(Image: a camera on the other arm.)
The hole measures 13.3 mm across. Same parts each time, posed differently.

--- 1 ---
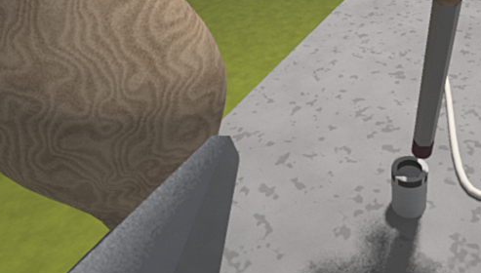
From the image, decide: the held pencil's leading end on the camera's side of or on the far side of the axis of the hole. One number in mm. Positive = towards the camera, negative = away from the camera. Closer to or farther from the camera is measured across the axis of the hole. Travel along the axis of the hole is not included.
0.1

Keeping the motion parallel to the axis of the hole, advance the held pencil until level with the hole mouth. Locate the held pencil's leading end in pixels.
(420, 169)

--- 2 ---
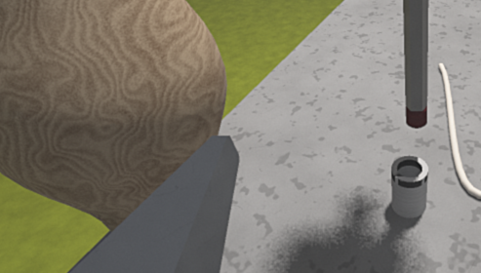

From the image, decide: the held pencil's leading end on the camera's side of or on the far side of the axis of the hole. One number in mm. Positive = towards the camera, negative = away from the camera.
-2.7

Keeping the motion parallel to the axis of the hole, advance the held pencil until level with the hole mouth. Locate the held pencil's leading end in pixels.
(415, 164)

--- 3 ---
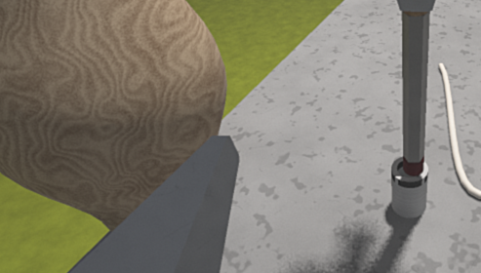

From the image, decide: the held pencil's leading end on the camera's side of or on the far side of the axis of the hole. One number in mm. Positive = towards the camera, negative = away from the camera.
5.0

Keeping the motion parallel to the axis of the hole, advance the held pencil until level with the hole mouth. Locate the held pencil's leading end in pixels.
(413, 175)

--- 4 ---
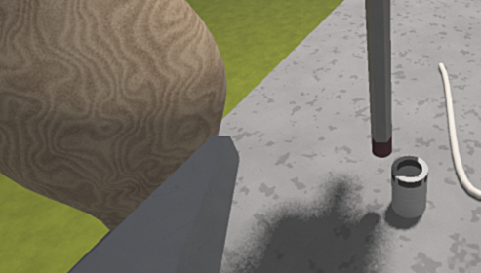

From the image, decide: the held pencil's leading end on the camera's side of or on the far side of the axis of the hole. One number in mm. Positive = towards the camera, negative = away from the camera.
-0.7

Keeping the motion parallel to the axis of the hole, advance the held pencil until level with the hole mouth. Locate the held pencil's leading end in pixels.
(382, 167)

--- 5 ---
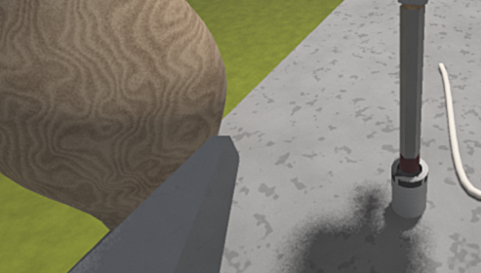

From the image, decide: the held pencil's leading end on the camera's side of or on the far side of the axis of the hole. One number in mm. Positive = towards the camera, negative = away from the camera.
-0.3

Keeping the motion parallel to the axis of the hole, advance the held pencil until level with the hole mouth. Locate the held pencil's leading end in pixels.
(409, 167)

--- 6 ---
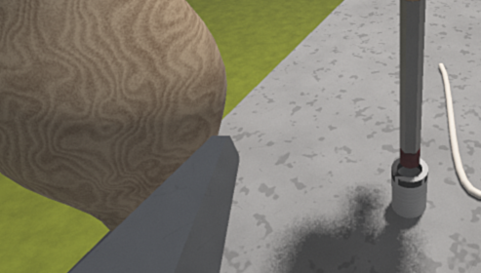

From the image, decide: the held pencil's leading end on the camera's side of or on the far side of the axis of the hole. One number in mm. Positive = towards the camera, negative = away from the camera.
0.0

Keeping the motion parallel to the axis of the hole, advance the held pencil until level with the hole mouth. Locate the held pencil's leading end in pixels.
(409, 168)

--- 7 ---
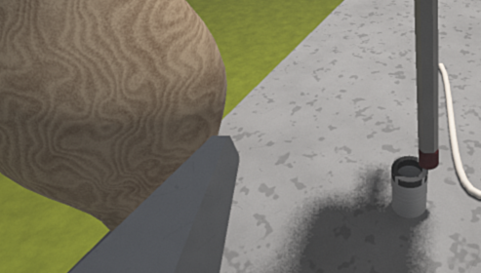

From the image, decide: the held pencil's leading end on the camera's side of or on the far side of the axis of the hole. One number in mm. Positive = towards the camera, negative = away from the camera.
-2.5

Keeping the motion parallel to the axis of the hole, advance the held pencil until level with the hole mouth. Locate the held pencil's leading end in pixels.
(428, 166)

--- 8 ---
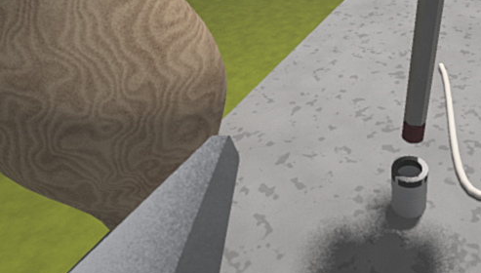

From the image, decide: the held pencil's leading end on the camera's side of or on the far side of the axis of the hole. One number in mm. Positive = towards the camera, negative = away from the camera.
7.4

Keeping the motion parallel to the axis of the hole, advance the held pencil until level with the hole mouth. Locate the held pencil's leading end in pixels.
(411, 178)
